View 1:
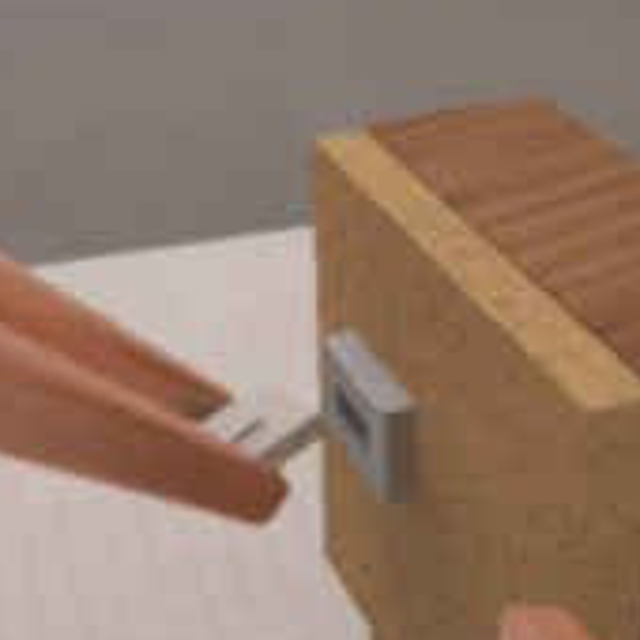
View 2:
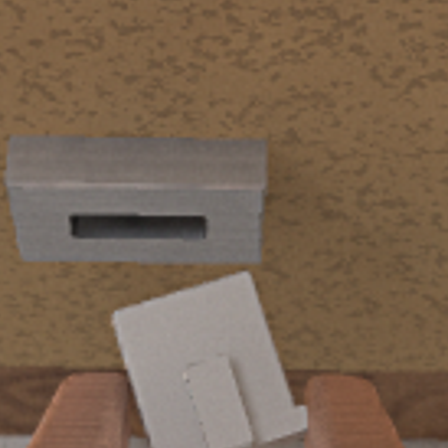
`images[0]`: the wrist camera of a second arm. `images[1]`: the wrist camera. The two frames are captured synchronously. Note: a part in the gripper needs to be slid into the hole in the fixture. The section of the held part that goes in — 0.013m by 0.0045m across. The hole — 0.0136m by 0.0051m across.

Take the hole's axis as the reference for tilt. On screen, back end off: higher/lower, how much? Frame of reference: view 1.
Lower, 20°
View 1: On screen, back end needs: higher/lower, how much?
Higher, 20°
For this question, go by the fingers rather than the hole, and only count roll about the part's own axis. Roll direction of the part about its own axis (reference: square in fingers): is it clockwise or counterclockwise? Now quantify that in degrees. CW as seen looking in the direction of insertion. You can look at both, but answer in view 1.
2° clockwise
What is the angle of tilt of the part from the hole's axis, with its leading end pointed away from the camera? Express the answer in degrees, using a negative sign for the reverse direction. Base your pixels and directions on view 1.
10
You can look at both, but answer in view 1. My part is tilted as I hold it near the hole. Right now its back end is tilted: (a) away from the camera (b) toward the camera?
b
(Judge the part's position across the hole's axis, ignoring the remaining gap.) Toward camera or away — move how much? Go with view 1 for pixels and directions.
8.0 mm away from the camera.
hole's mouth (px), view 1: (351, 418)
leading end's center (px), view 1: (295, 407)
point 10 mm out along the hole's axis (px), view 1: (291, 432)
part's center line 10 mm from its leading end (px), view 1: (243, 442)
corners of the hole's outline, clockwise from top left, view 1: (335, 383), (368, 427), (368, 455), (336, 411)
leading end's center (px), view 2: (180, 295)
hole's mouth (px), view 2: (138, 227)
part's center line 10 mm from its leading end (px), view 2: (214, 402)
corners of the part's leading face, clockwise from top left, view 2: (111, 311), (249, 268), (247, 281), (112, 323)
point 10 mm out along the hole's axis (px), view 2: (133, 321)
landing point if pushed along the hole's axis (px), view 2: (184, 191)
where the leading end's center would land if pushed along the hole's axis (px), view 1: (362, 392)
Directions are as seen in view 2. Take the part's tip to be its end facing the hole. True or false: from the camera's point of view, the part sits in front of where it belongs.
True
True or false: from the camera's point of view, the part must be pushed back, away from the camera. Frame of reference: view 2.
True
